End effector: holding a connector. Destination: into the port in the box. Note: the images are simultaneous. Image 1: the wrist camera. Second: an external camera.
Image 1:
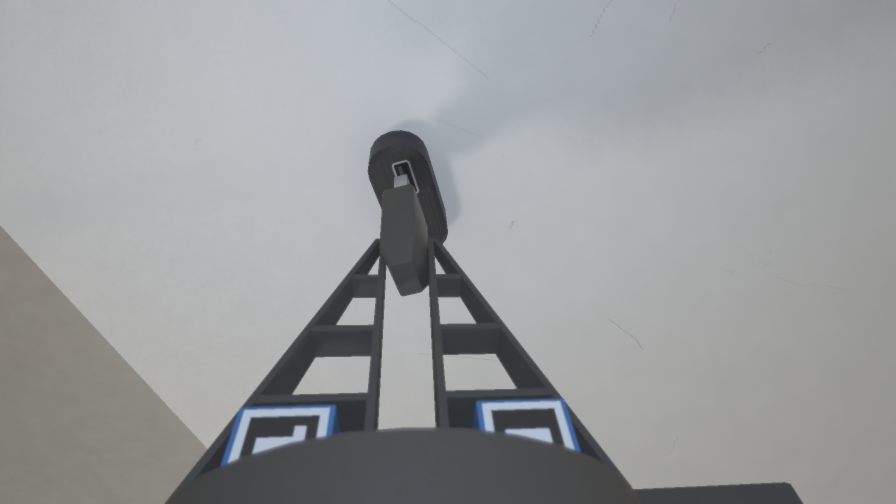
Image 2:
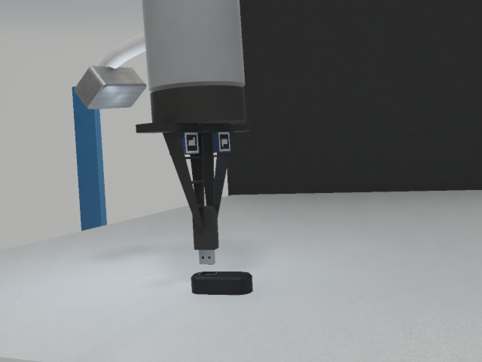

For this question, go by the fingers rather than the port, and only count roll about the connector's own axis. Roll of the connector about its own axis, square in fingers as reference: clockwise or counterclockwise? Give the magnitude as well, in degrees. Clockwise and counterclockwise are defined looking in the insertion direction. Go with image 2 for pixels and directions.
17 deg counterclockwise
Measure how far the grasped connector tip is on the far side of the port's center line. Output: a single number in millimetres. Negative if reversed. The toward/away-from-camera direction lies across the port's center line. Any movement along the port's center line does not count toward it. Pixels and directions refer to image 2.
-0.1
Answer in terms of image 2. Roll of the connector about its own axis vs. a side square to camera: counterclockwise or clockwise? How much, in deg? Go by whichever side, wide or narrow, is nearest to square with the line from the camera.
Can't tell exactly from this view: probably between 31 deg clockwise and 1 deg counterclockwise. I'd look again from closer, or from another side.
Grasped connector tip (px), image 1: [405, 190]
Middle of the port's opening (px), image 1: [405, 178]
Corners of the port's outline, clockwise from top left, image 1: [393, 165], [407, 161], [417, 191], [404, 194]
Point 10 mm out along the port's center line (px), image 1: [405, 193]
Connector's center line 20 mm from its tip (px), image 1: [405, 223]
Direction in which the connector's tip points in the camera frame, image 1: [-0.08, -0.63, 0.78]
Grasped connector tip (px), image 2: [207, 263]
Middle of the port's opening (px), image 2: [207, 273]
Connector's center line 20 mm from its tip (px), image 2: [206, 238]
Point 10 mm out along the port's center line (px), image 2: [207, 260]
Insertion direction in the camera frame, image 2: [0.05, 1.00, 0.05]
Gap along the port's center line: 7.6 mm
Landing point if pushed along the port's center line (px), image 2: [207, 273]
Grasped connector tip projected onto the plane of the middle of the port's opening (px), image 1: [405, 179]
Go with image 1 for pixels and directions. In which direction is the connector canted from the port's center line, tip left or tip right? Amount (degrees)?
0 deg
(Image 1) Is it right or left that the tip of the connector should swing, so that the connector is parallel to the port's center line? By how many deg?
0 deg
